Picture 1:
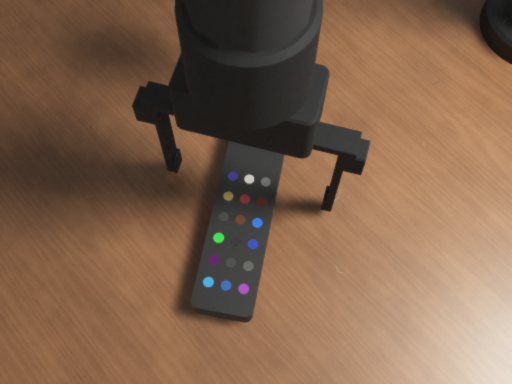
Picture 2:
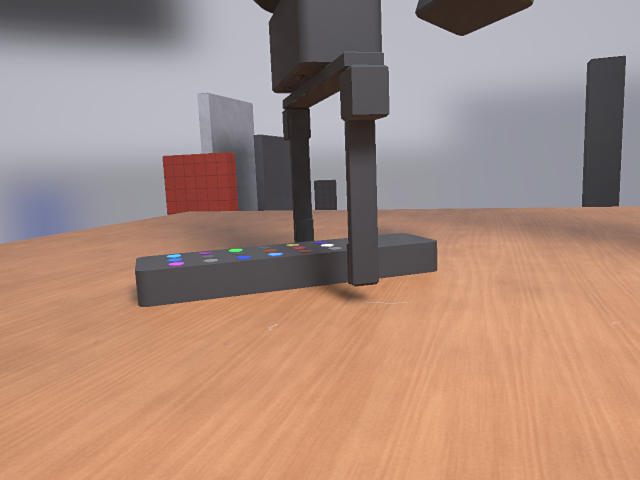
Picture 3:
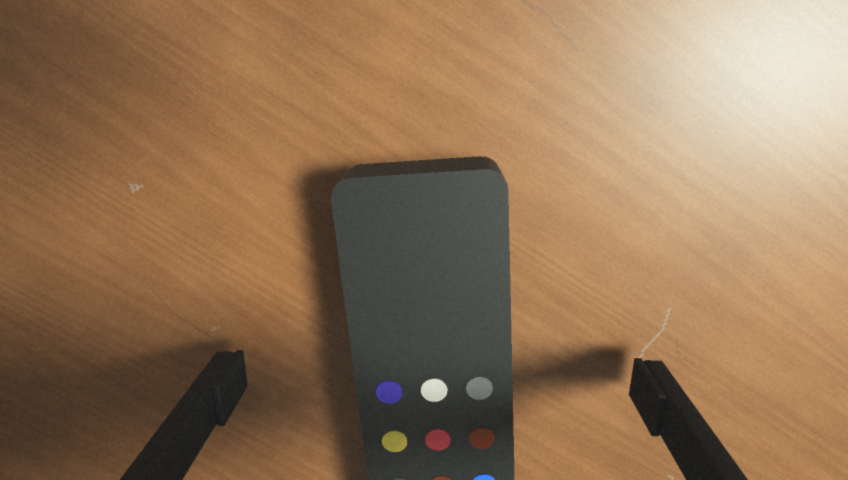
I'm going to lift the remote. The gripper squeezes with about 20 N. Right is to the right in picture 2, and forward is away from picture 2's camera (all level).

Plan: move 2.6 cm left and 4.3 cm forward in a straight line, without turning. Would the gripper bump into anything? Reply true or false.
true
